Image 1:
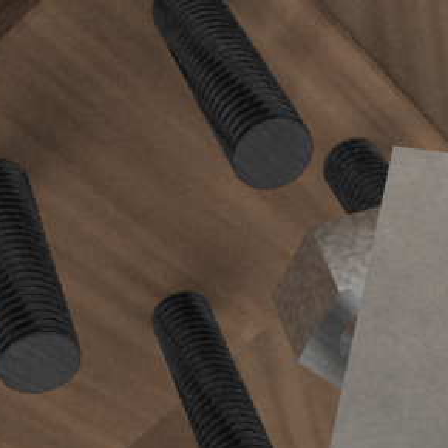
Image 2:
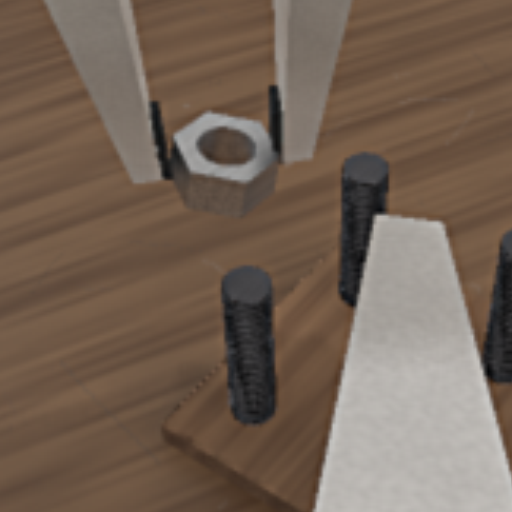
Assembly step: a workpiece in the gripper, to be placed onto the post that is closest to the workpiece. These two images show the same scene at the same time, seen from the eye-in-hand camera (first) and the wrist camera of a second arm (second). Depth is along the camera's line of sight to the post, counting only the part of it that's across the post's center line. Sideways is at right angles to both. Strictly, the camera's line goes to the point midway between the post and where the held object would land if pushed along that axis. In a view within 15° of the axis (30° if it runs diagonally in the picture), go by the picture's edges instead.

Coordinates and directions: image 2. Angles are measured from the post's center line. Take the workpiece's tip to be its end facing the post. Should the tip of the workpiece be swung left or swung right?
It should be swung right.
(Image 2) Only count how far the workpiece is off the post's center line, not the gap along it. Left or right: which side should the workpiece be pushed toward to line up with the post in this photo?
right
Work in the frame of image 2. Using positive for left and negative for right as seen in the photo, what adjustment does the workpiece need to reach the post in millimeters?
-3.6 mm
